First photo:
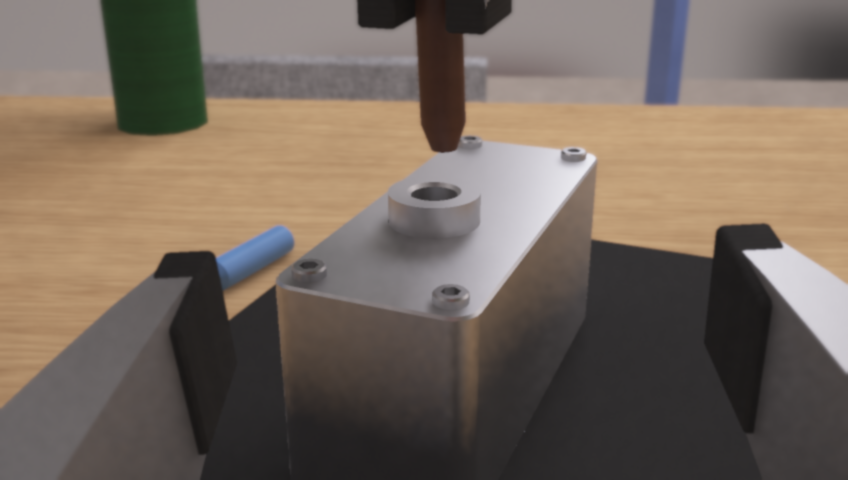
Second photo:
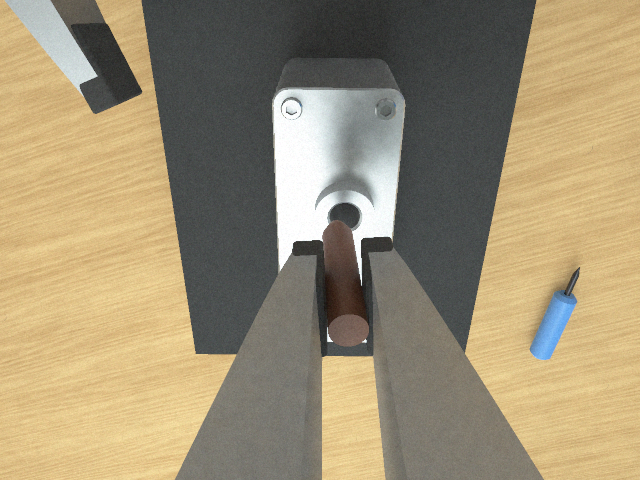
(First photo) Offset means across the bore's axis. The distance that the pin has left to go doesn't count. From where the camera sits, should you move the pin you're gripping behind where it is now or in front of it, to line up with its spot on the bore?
Behind

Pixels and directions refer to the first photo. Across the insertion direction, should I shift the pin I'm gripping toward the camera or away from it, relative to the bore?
I should shift it away from the camera.

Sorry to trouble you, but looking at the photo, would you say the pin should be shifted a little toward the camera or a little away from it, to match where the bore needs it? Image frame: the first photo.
away

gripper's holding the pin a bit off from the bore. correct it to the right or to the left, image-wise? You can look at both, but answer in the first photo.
to the left

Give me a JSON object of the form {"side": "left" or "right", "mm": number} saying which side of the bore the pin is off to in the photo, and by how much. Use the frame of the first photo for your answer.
{"side": "right", "mm": 1.8}

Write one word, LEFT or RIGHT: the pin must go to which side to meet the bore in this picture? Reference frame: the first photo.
LEFT

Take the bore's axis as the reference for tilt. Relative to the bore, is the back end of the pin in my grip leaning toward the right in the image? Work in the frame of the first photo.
No

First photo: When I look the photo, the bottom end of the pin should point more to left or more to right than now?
left

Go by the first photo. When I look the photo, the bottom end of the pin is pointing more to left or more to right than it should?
right
